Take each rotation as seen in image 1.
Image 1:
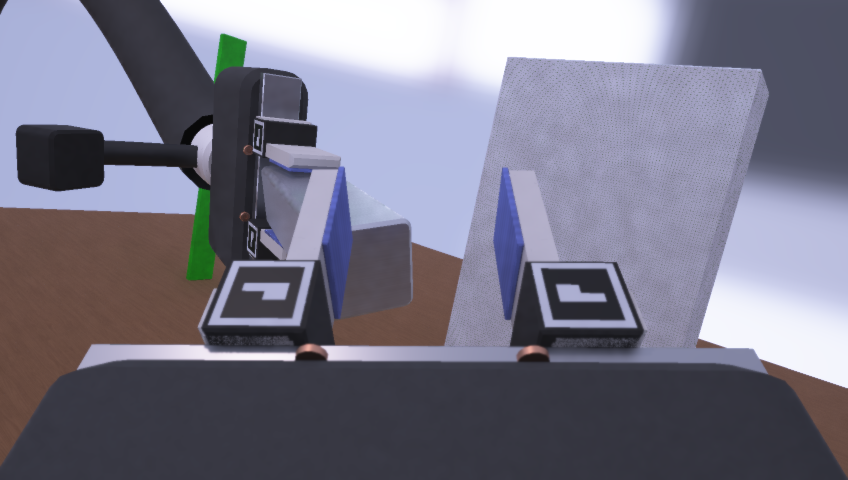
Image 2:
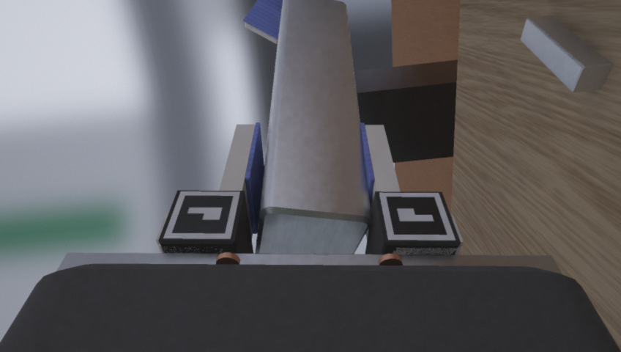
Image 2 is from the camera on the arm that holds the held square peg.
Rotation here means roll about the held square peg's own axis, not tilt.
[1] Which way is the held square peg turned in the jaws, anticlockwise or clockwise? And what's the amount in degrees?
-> 10 degrees anticlockwise
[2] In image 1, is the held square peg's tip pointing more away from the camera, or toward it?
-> Toward
